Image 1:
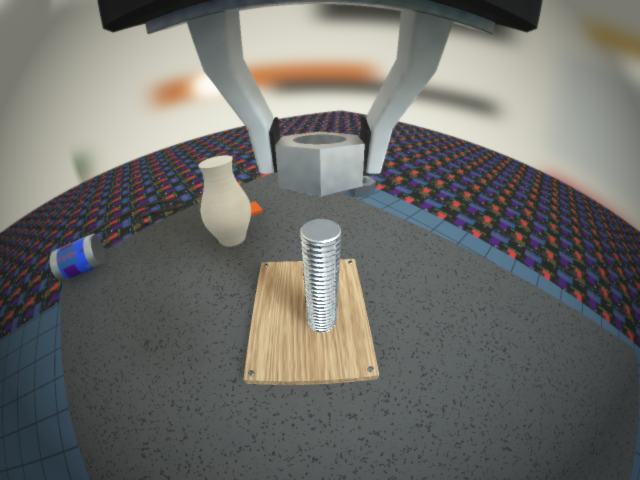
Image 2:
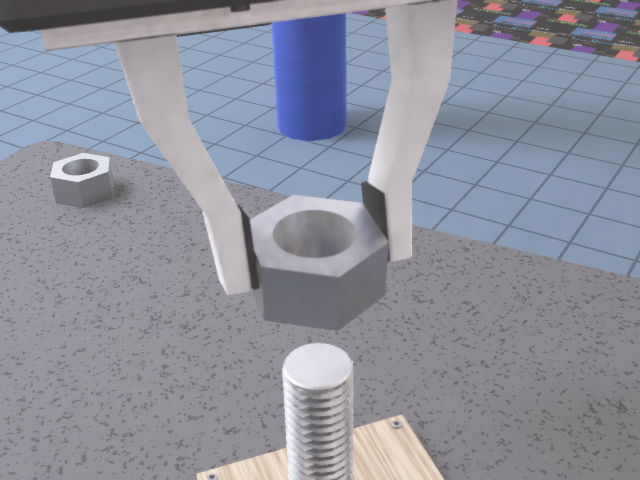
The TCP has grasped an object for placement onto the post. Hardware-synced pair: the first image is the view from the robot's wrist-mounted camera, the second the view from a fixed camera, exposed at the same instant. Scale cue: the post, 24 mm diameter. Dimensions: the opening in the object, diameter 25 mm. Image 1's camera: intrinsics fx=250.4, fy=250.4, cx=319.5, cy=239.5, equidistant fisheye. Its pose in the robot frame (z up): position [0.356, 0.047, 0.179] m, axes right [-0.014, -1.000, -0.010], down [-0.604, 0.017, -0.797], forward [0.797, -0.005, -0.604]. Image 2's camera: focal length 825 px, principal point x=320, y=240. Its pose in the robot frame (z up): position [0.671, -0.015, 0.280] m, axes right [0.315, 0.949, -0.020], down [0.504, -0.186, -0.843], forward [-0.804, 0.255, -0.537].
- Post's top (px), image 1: x=320, y=229
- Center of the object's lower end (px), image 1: x=320, y=179
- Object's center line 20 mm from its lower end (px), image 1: x=319, y=139
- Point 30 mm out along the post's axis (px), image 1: x=320, y=180
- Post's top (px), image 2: x=317, y=364
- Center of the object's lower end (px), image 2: x=314, y=286
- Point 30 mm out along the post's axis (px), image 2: x=315, y=290
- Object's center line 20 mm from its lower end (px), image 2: x=314, y=234
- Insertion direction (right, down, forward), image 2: [0.02, 0.84, 0.54]
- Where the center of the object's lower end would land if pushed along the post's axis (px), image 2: x=316, y=362
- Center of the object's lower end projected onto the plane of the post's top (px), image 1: x=320, y=230
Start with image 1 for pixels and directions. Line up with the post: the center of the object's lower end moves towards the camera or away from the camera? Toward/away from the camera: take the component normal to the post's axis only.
Away
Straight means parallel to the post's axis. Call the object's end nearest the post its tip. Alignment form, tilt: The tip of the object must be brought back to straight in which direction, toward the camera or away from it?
The tip must be brought back 3° away from the camera.
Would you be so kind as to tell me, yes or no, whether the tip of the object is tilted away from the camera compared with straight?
No
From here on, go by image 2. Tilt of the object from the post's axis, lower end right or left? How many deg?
Left, 1°
